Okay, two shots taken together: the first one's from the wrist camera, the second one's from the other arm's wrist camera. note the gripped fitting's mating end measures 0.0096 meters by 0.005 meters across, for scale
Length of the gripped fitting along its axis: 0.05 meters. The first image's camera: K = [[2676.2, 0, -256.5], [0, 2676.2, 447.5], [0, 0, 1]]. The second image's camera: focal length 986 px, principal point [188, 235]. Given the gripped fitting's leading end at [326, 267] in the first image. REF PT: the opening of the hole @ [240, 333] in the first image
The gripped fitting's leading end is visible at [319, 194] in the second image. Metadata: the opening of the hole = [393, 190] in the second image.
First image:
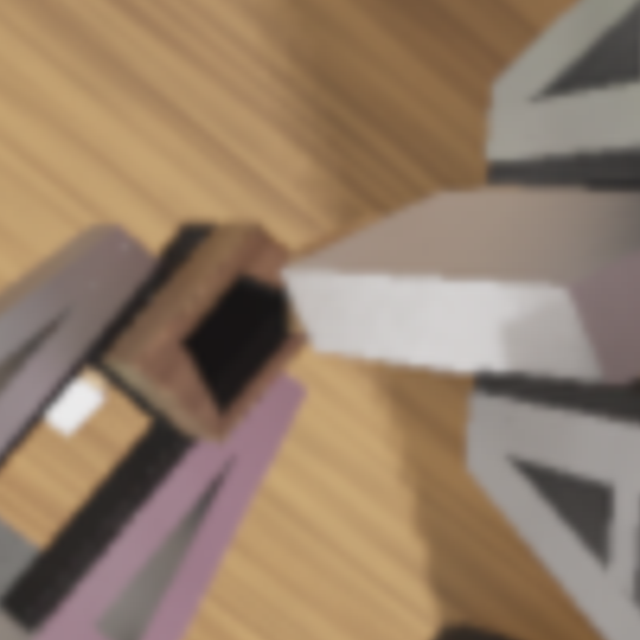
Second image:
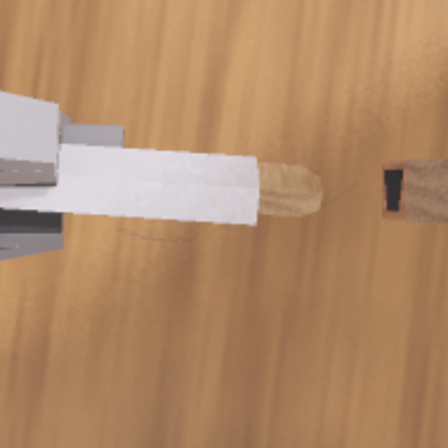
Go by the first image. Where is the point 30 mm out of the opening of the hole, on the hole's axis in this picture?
[368, 351]

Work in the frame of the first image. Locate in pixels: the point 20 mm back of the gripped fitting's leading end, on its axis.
[444, 274]

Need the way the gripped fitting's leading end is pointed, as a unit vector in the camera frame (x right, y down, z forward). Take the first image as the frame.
[-0.15, -0.09, 0.98]

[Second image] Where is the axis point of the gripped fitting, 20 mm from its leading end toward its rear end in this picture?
[186, 185]

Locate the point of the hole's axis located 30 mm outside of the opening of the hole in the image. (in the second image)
[186, 189]

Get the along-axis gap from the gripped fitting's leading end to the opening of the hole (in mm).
9.7

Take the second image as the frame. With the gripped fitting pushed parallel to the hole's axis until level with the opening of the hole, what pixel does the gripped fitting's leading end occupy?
[382, 194]

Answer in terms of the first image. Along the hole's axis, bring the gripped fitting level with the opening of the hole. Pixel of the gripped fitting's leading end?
[286, 265]

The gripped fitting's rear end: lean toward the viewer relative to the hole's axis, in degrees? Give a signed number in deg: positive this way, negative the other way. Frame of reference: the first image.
-4

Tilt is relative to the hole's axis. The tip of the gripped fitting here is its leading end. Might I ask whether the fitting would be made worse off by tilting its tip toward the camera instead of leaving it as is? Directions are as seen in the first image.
Yes

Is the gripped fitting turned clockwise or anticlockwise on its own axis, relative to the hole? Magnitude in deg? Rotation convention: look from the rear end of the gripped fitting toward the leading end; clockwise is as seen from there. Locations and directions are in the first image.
24° clockwise

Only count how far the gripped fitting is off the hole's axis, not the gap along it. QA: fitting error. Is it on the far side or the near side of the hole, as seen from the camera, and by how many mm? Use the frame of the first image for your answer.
Far side, 2.9 mm

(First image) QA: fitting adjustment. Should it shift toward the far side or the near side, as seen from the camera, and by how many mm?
Near side, 2.9 mm
